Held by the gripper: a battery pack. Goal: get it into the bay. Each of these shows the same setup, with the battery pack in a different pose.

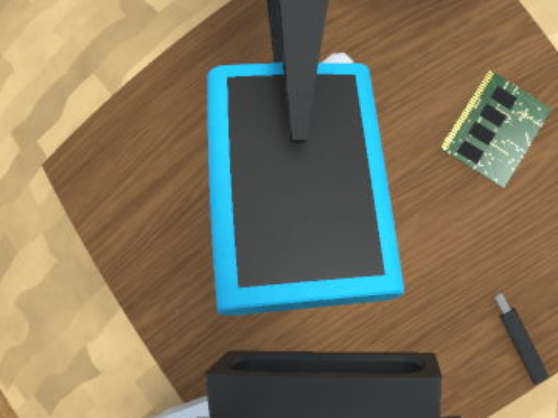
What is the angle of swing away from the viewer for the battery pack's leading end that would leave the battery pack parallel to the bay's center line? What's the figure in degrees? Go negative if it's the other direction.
20

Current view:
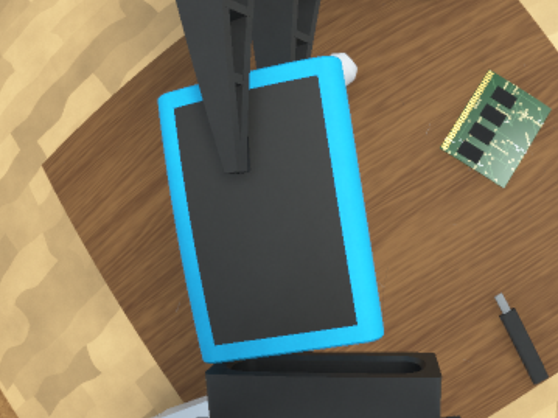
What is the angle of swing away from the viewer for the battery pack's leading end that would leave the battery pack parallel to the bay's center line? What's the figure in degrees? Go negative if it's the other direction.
2

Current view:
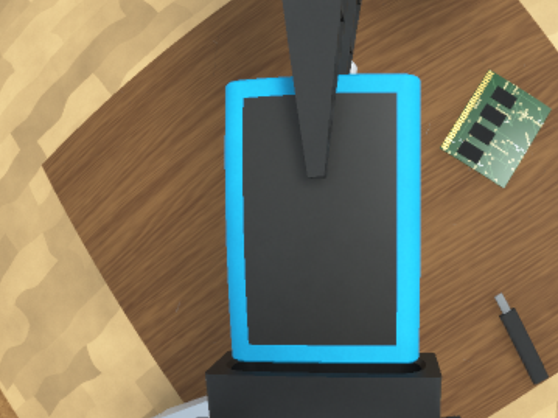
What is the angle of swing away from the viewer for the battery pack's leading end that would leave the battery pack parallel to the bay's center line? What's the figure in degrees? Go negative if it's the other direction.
0

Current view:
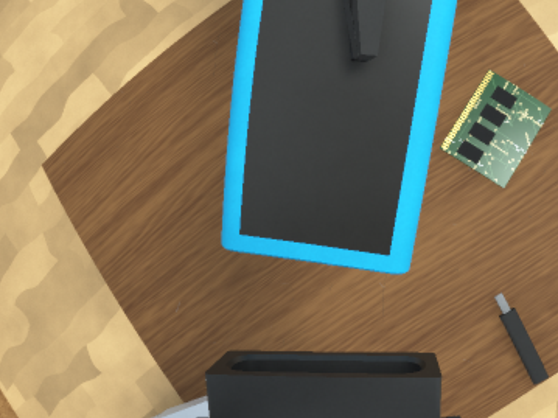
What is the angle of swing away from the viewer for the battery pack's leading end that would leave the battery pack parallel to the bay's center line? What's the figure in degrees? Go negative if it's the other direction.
-15

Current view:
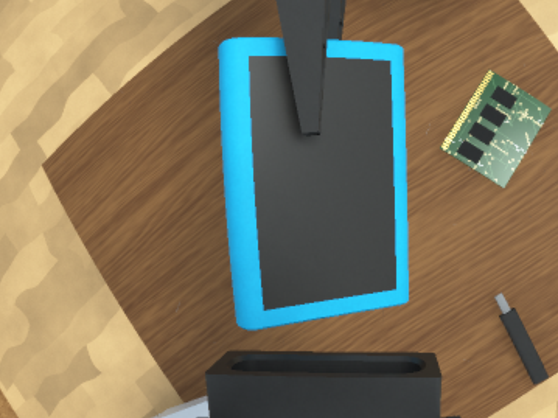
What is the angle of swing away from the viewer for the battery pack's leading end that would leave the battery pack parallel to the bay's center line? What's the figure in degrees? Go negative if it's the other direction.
-5

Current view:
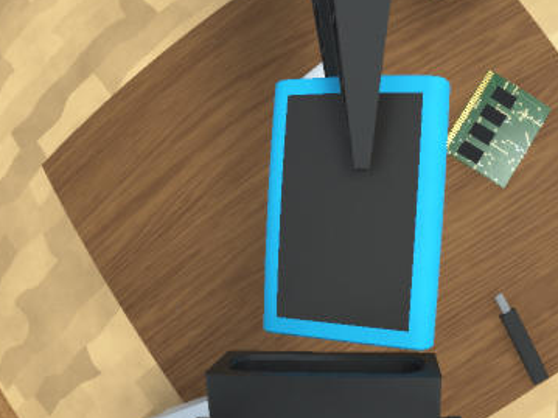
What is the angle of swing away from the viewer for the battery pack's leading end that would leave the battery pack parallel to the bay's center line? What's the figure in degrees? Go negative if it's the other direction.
2

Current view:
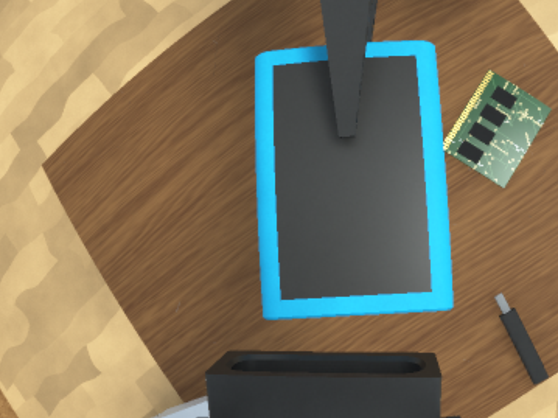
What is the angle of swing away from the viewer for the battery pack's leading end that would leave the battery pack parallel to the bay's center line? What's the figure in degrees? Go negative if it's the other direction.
8

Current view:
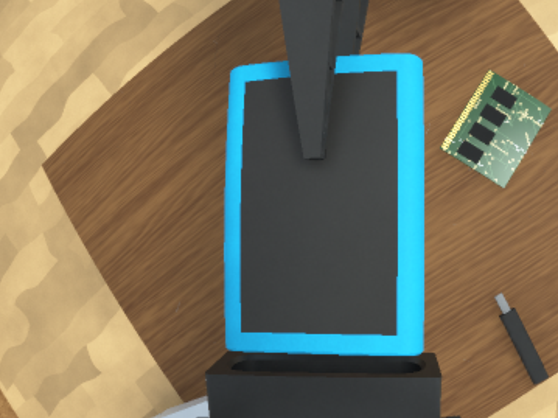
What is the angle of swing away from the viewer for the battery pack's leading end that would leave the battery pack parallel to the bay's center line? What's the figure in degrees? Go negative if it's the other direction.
7
